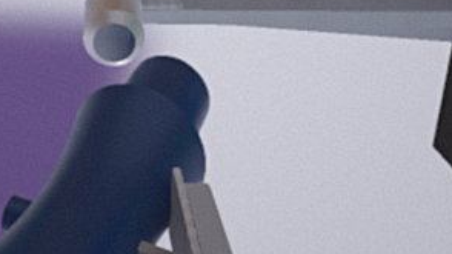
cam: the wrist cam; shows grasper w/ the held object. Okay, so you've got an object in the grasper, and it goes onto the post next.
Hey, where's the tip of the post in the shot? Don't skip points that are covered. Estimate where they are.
[114, 42]
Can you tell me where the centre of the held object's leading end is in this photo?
[169, 93]
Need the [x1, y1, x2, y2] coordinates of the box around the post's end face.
[92, 23, 135, 62]
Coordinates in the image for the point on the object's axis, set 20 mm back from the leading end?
[136, 151]
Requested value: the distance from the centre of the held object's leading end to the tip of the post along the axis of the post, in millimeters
3.2
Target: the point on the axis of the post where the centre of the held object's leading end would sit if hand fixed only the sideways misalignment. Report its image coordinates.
[114, 51]
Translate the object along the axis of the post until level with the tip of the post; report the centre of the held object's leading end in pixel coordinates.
[168, 84]
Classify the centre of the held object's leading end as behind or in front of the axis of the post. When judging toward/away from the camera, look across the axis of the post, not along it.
Behind
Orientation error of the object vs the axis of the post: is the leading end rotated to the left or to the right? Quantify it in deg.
22° right
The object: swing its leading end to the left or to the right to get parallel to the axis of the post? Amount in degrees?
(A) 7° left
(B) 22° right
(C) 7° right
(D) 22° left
D
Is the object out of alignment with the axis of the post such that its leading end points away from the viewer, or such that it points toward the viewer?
Away
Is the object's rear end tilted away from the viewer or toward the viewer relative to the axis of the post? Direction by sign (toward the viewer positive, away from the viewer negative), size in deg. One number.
5
